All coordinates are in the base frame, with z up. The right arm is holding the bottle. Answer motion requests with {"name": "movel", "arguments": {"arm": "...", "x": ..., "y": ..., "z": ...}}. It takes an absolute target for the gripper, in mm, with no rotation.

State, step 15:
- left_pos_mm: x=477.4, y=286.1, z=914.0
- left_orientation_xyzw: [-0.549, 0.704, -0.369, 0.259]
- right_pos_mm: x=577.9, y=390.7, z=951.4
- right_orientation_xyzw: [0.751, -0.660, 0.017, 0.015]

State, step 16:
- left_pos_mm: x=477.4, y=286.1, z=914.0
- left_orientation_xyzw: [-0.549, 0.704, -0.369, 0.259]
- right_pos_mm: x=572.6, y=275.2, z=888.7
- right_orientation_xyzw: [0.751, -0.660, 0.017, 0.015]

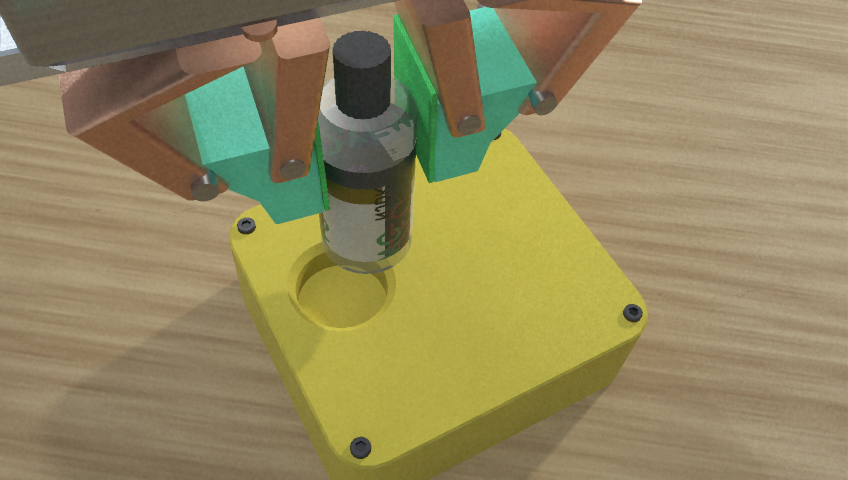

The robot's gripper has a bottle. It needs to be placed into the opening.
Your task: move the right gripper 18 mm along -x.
{"name": "movel", "arguments": {"arm": "right", "x": 554.6, "y": 275.2, "z": 888.7}}
